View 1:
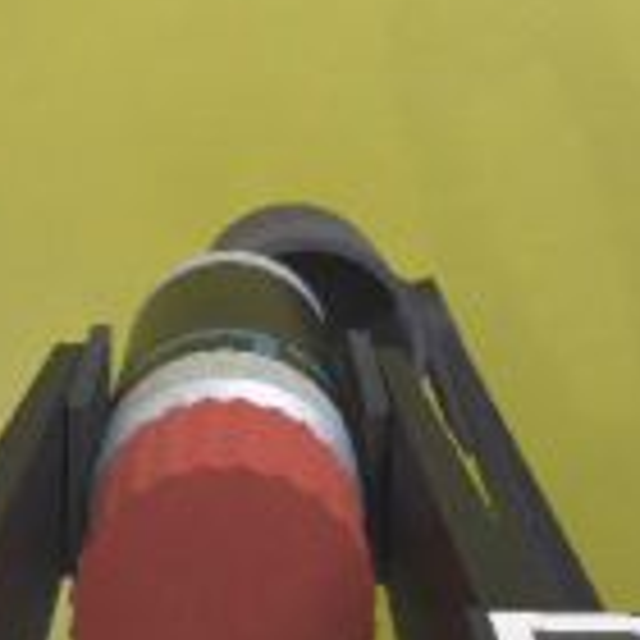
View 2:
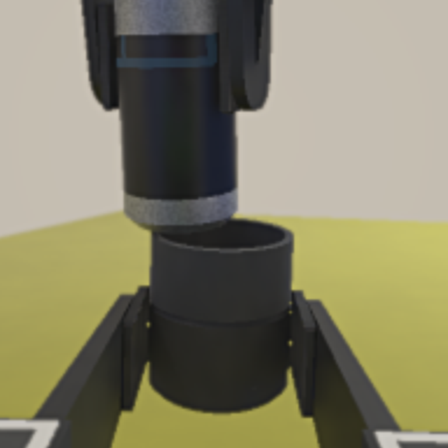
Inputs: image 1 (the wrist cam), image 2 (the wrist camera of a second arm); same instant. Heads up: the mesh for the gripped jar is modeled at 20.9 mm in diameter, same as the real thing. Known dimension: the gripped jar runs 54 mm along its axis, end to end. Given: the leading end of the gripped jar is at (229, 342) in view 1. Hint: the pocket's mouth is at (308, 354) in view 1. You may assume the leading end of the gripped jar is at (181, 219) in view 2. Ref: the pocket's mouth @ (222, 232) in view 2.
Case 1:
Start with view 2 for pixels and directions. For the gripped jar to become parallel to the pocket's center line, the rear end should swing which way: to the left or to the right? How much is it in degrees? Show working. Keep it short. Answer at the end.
Leading end at (181, 219)
30 mm back along its center line: (176, 56)
If it were straight, that would be at (185, 56)
The difference has a component of 8.8 px to the left
At about 5.61 px/mm, that's 8.8 / 5.61 = 1.6 mm
Its rear end leans asin(1.6 / 30) = 3° that way, so its leading end points to the right
So: 3 degrees right

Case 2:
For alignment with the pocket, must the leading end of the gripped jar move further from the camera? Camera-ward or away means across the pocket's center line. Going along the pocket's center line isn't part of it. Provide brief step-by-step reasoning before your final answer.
View 2: leading end at (181, 219), pocket at (222, 232)
View 1: leading end at (229, 342), pocket at (308, 354)
Let g be the gap along the axis, d the offset away from view 2's camera, and s the offset to the right in view 2
s ≈ -7.3 mm
In view 2 it looks 2.1 mm out along the axis: 0.97 g + 0.24 d + 0.01 s = 2.1
In view 1 it looks -3.7 mm out along the axis: 0.26 g - 0.96 d - 0.08 s = -3.7
Solving: g = 1.1 mm, d = 4.8 mm
So: no

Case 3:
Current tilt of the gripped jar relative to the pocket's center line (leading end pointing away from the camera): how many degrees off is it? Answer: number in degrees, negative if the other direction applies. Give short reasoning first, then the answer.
If it were straight, the gripped jar would be seen about 77° from end-on
It's seen about 74° from end-on
Its rear end leans 77 - 74 = 3° nearer to the camera, so its leading end points further from the camera
So: 3
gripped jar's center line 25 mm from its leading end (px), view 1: (227, 435)
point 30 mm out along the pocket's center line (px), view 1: (338, 446)
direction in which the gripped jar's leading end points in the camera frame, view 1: [0.01, -0.05, 1.00]
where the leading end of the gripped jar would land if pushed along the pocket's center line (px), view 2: (181, 225)
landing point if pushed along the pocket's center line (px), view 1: (228, 340)
